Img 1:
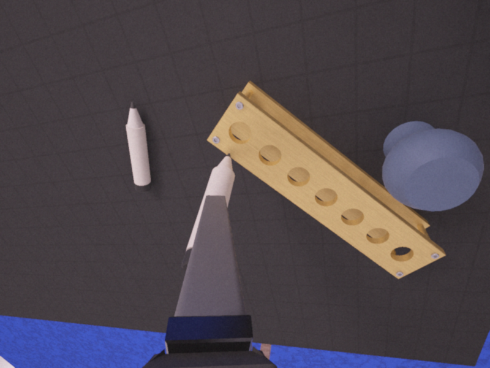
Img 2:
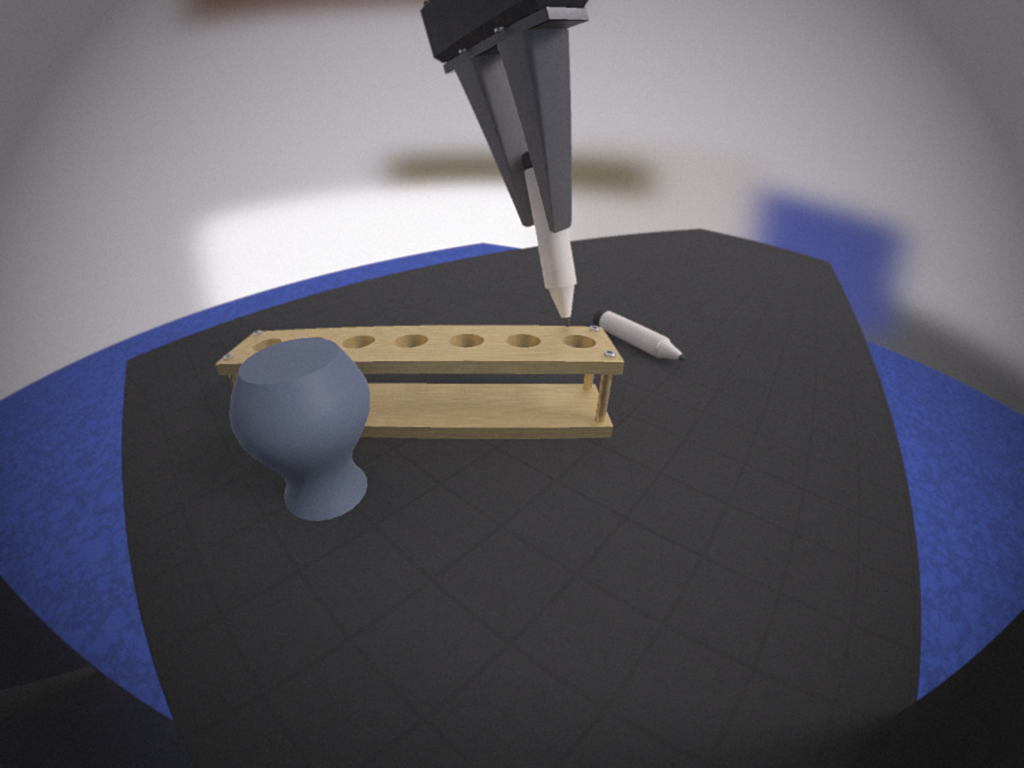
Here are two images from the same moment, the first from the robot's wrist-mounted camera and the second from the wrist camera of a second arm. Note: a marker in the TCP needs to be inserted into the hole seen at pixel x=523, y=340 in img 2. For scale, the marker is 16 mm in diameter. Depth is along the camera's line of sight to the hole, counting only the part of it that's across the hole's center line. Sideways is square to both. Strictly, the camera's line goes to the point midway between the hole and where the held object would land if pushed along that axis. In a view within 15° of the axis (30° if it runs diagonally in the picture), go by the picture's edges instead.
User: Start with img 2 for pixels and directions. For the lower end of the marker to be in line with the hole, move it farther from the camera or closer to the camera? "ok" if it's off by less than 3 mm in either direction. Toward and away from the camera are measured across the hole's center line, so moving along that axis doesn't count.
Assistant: closer

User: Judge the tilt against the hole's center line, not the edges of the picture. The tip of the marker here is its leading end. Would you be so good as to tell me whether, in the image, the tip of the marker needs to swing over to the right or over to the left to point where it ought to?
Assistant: It needs to swing 12° over to the left.

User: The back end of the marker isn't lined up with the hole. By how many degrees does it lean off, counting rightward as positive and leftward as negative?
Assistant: -12°

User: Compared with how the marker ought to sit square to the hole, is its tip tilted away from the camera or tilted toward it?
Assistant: Toward it
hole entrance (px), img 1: (269, 155)
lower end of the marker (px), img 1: (229, 153)
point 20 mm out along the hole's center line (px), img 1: (265, 168)
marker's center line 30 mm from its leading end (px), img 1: (220, 183)
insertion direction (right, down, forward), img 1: [0.21, -0.52, 0.82]
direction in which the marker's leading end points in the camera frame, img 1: [0.14, -0.73, 0.67]
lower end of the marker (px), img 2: (567, 326)
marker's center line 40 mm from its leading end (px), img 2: (555, 250)
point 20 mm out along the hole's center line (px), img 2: (524, 299)
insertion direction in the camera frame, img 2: [-0.02, 0.87, 0.49]
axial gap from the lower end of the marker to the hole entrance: 0.4 mm
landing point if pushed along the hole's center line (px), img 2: (567, 327)
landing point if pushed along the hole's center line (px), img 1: (229, 153)

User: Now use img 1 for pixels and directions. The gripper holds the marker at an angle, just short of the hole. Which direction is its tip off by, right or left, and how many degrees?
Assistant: Left, 9 degrees
